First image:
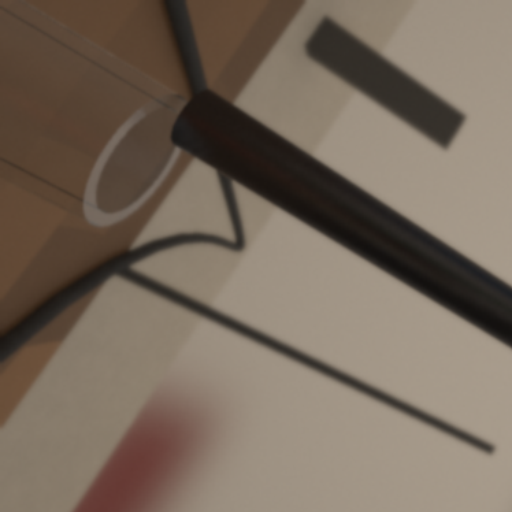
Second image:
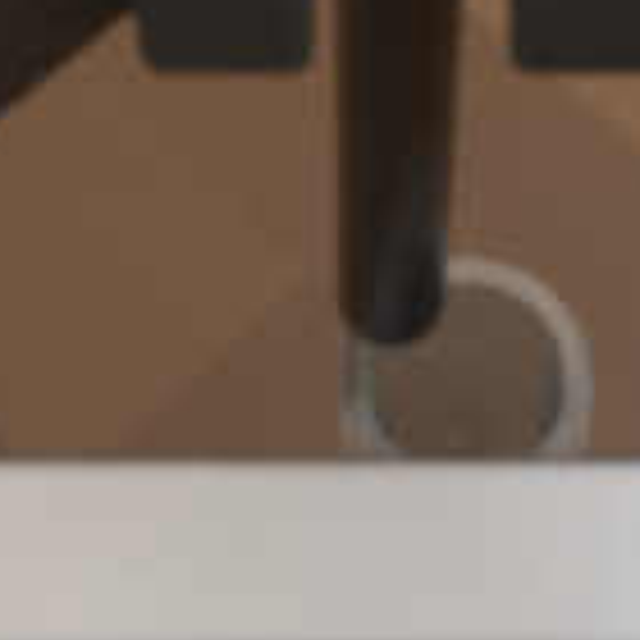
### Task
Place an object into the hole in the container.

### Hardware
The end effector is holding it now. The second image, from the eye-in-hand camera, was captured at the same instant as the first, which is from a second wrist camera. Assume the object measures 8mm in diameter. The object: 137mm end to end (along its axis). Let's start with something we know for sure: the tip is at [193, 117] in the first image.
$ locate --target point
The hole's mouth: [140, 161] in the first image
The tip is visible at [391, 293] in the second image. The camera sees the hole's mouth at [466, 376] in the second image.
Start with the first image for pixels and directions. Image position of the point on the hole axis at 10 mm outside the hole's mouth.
[231, 211]

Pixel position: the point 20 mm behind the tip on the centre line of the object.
[354, 218]

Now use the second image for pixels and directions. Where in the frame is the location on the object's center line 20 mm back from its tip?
[395, 146]

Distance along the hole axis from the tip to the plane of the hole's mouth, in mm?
1.5 mm

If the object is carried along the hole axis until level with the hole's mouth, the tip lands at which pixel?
[391, 304]

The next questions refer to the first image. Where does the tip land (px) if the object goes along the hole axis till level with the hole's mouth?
[179, 109]

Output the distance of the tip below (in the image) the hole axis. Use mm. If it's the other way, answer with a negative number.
-7.5

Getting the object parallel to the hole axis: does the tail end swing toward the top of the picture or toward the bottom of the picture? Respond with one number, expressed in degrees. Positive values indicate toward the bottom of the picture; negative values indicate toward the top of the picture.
-1.7

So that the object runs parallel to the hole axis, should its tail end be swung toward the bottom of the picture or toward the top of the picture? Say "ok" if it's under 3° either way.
ok

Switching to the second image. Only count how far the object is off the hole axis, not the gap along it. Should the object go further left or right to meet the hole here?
right

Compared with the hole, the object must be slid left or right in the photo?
Right

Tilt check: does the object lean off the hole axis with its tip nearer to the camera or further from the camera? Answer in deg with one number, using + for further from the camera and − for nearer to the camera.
1.2

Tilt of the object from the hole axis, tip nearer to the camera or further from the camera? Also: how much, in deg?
1.2° further
